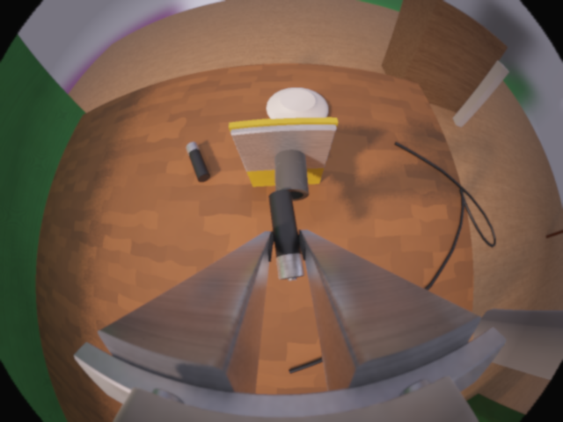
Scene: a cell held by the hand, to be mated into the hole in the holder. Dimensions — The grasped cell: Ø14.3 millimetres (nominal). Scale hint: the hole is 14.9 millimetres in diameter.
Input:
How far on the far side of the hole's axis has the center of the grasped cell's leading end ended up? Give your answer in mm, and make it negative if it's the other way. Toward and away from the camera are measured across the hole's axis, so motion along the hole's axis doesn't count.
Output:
-8.5
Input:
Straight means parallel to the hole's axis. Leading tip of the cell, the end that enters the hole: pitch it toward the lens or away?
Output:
Toward the lens
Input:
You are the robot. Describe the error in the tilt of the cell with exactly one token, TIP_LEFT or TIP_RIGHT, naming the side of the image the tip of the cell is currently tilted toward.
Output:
TIP_LEFT
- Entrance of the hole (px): (292, 195)
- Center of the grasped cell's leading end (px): (279, 195)
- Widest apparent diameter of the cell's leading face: 23 px
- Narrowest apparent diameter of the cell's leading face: 11 px
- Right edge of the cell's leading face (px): (291, 193)
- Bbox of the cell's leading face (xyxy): [268, 189, 291, 200]
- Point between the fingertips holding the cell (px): (286, 235)
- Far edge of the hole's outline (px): (292, 199)
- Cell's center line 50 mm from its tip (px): (292, 277)
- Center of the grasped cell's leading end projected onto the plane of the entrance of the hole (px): (279, 191)
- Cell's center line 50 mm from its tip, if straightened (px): (282, 278)
